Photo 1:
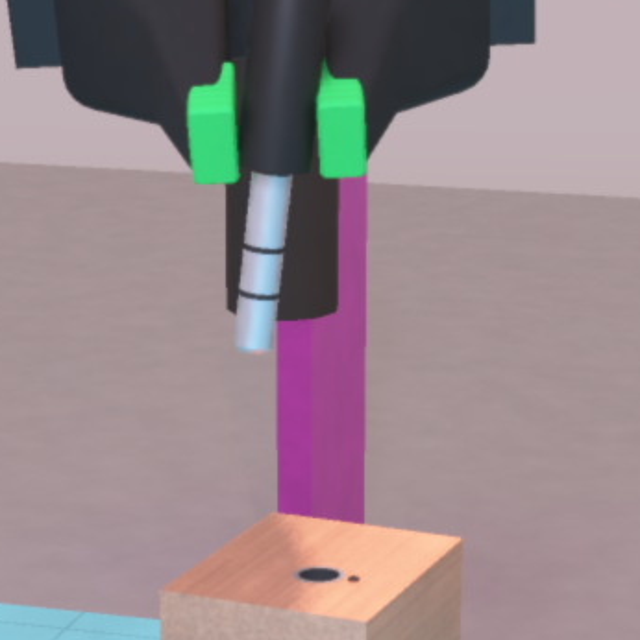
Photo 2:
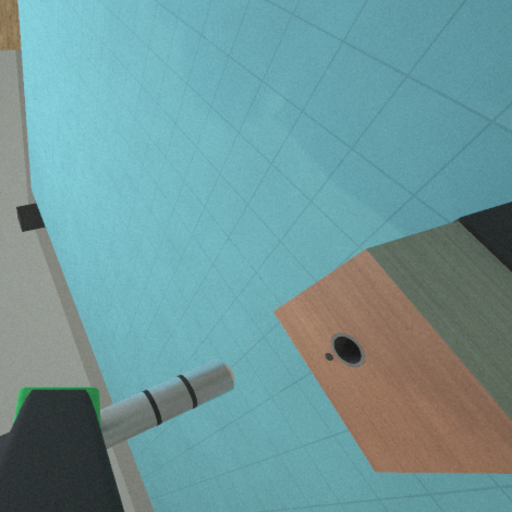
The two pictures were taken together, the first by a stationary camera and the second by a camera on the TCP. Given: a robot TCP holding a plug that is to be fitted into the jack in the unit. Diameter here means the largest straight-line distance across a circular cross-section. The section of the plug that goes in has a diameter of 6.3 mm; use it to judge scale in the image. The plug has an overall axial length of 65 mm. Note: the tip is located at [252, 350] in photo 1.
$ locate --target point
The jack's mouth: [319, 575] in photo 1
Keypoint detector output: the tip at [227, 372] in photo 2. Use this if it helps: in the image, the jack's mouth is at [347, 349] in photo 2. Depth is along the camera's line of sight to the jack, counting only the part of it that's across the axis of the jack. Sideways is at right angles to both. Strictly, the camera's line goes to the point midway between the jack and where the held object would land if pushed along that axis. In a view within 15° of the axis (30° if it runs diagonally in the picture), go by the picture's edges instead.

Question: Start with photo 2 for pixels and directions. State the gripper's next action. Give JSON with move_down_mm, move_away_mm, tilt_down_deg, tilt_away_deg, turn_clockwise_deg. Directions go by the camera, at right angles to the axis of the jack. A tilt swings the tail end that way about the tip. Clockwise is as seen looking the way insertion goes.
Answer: {"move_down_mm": 4.5, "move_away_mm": 9.8, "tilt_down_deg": -3, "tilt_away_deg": -6, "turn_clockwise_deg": 0}
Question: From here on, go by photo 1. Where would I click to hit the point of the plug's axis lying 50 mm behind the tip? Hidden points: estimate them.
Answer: [287, 39]
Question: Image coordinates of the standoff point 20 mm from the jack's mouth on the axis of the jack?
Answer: [319, 459]
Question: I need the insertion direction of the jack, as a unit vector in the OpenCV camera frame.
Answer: [-0.01, 0.96, 0.28]
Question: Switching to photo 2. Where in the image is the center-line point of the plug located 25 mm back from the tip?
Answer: [112, 425]
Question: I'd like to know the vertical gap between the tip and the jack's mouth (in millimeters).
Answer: 38.5 mm
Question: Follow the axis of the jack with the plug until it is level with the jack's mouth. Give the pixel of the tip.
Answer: [366, 319]
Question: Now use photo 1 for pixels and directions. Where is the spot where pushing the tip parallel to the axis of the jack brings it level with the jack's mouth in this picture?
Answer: [253, 575]
